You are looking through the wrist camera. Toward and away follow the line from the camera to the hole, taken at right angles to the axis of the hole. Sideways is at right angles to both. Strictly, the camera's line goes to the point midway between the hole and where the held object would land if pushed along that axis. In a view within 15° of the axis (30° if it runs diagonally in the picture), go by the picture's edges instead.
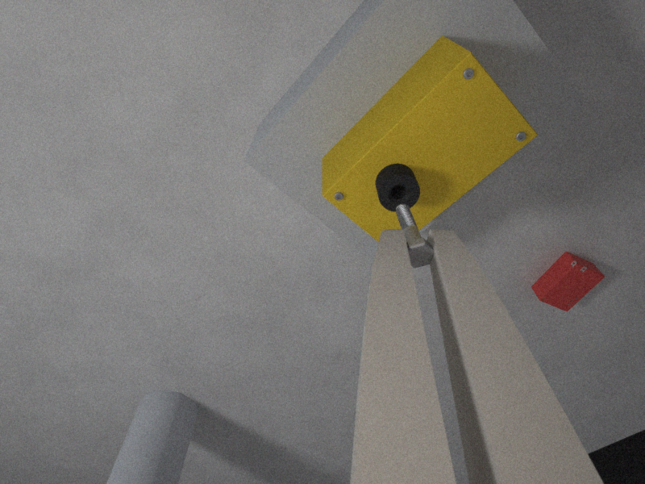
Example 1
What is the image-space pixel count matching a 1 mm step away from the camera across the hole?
2.0
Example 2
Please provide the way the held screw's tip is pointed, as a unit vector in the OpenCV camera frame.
[0.00, -0.51, 0.86]
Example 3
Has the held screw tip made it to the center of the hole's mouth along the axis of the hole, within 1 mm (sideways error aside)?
No
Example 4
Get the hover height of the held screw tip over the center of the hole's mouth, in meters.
0.0106 m
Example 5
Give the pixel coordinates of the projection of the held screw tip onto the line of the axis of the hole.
(403, 205)
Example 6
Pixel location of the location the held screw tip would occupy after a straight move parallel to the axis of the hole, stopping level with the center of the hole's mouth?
(398, 197)
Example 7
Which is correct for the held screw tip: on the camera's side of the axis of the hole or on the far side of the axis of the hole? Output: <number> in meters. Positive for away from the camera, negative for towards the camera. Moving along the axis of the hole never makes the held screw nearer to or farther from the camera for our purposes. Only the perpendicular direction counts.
+0.0018
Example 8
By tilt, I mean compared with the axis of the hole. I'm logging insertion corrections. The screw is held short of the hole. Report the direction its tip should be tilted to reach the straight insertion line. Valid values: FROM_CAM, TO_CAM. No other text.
TO_CAM
